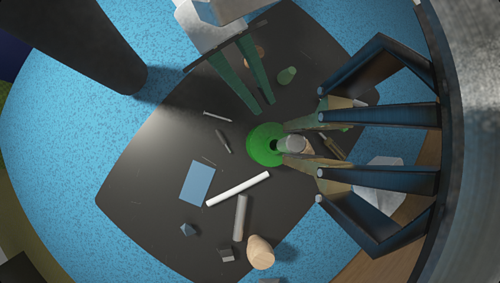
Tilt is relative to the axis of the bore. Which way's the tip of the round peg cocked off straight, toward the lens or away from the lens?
Away
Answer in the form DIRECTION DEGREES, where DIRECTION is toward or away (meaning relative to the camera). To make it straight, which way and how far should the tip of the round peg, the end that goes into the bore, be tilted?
toward 13.9
